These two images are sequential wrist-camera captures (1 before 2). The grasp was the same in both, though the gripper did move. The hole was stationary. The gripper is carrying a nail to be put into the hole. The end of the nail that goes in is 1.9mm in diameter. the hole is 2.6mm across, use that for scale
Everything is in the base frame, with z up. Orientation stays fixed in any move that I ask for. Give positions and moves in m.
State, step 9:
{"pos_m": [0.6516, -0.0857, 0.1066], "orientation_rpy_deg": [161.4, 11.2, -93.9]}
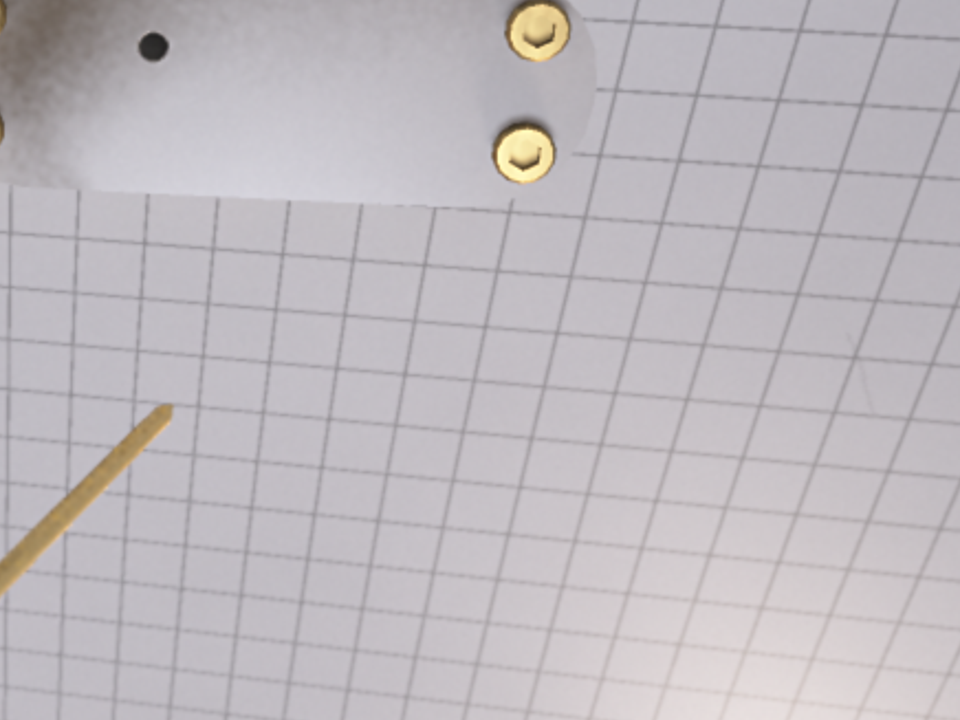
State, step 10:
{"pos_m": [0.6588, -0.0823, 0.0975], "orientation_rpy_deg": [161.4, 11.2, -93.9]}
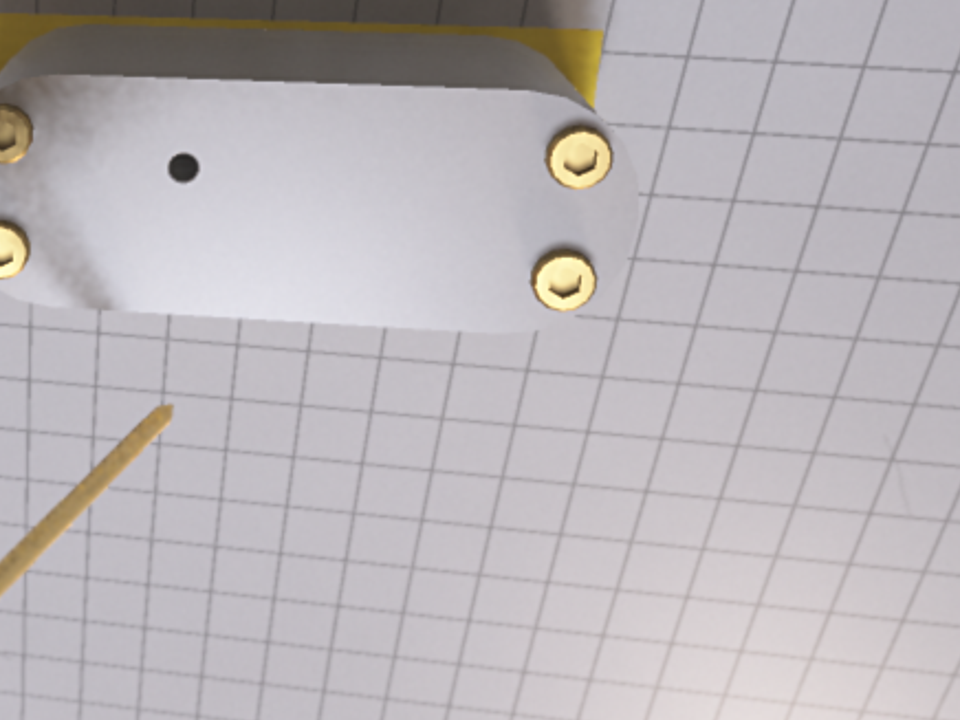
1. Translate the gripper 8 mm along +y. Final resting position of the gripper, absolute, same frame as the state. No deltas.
[0.6588, -0.0743, 0.0975]
